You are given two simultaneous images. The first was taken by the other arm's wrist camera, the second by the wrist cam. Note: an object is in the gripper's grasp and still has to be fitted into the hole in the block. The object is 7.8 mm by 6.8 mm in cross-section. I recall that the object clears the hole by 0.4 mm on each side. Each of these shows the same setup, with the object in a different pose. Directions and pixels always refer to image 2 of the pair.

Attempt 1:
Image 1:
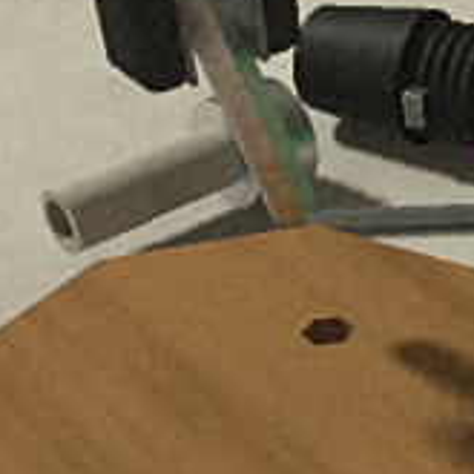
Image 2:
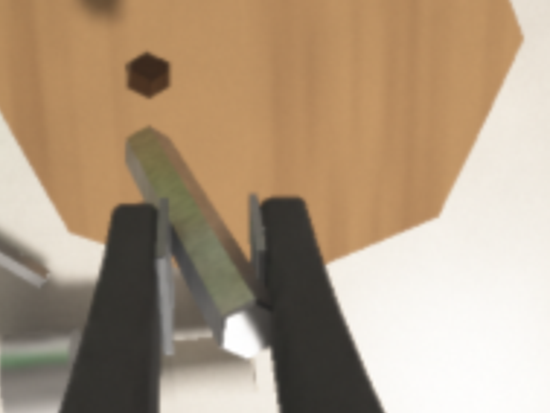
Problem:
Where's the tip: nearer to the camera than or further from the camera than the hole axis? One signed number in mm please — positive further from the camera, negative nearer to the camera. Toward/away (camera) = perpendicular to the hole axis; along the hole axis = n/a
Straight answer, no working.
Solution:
5
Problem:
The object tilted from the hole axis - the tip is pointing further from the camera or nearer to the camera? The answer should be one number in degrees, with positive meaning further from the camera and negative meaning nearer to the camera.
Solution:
3
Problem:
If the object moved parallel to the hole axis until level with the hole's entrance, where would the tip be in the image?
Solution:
(152, 101)

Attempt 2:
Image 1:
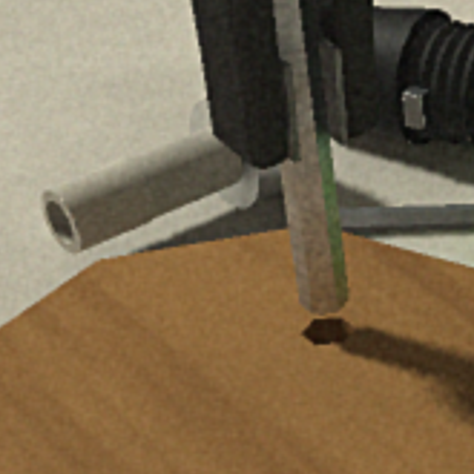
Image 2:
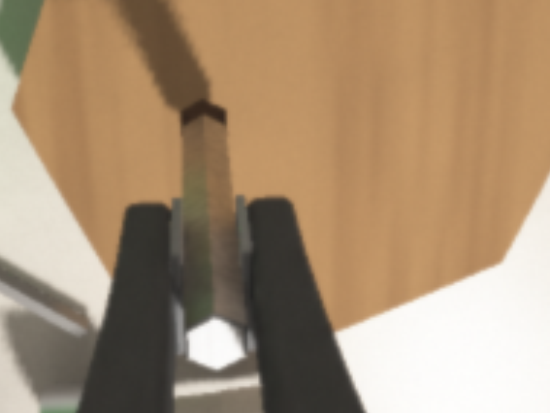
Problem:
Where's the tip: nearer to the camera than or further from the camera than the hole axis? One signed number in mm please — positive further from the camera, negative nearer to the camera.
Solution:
0
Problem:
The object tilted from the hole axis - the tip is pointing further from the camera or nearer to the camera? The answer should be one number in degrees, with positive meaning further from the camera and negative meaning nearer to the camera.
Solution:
0
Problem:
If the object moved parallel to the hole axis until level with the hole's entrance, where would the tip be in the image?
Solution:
(203, 123)

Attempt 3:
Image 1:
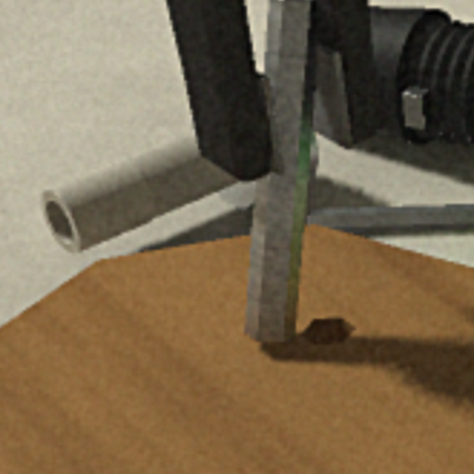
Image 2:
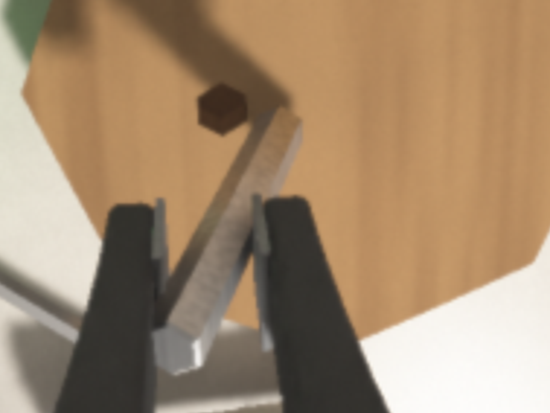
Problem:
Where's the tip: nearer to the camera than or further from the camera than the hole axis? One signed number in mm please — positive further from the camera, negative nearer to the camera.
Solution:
4
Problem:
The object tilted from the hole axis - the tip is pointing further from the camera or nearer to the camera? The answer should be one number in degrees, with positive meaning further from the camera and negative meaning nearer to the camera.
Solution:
-6
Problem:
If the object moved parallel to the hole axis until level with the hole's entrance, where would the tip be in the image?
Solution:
(280, 124)

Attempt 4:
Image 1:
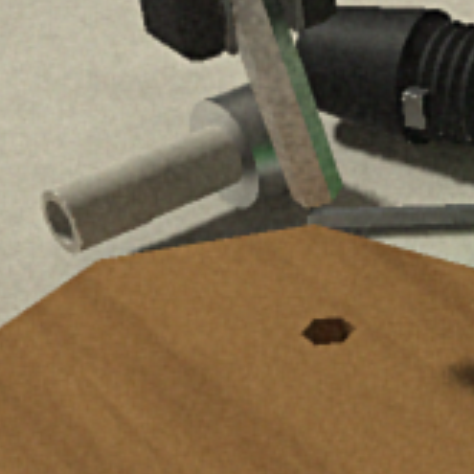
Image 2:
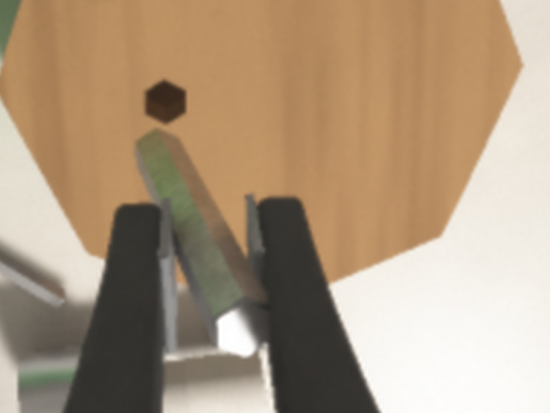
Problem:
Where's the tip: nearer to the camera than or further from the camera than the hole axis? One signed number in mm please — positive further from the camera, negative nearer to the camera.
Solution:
-1
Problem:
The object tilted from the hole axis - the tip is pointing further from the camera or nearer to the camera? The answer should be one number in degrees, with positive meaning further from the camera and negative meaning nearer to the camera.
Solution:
1
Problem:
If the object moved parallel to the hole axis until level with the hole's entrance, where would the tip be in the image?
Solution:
(160, 96)

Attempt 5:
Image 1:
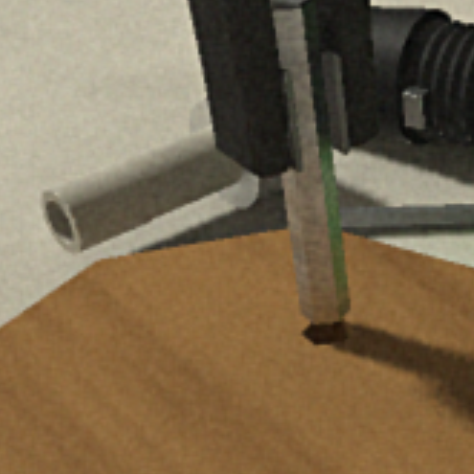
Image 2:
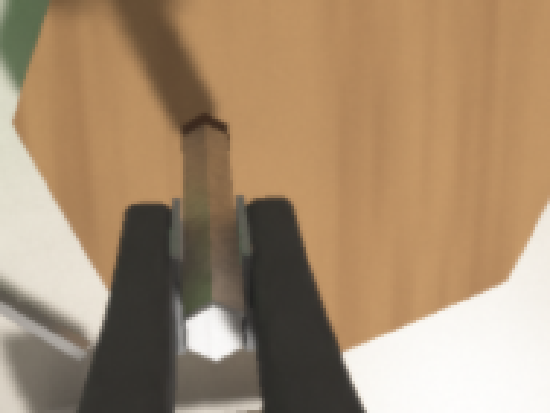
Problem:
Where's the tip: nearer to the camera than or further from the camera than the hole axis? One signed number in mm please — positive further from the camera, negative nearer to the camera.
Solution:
0
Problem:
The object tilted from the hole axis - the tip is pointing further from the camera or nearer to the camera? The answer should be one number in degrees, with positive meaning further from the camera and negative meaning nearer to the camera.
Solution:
0
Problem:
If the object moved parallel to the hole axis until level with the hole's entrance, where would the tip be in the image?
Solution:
(205, 138)
